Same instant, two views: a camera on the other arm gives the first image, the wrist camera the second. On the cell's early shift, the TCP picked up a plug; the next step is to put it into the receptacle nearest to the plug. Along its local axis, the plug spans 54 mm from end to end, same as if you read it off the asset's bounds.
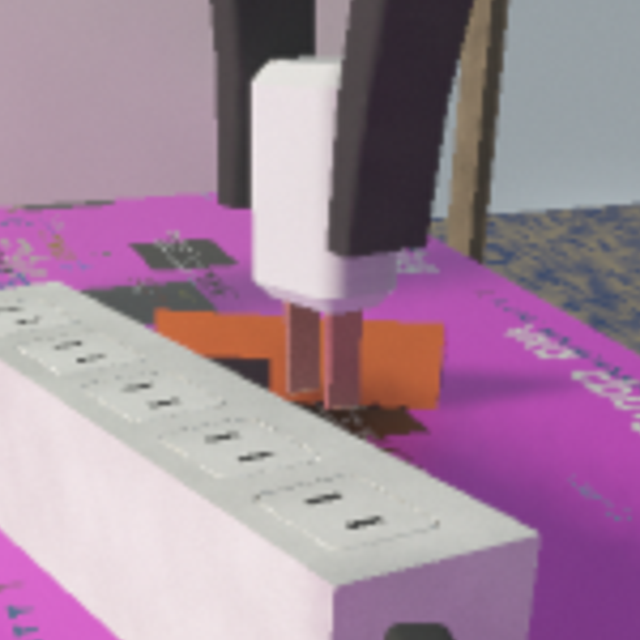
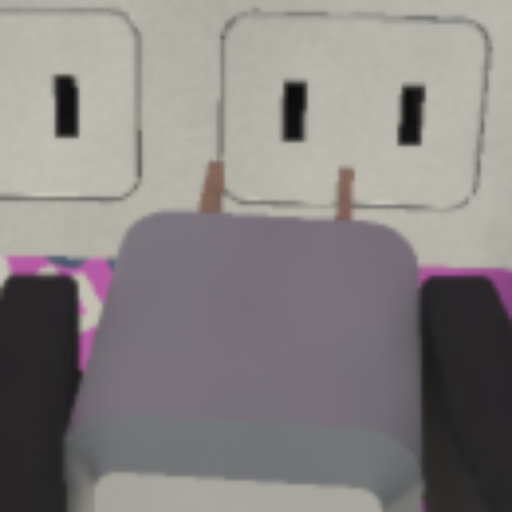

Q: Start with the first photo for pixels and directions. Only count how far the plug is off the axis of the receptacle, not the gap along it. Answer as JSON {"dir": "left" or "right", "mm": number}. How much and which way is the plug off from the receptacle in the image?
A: {"dir": "left", "mm": 4.9}

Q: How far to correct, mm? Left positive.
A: -4.9 mm

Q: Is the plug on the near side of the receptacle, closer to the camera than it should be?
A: No

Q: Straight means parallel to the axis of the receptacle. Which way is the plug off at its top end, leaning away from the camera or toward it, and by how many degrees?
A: Away from the camera, 3°

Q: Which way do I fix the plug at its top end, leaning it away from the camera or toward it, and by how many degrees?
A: Toward the camera, 3°

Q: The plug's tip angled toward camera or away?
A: toward

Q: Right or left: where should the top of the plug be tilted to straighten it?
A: right
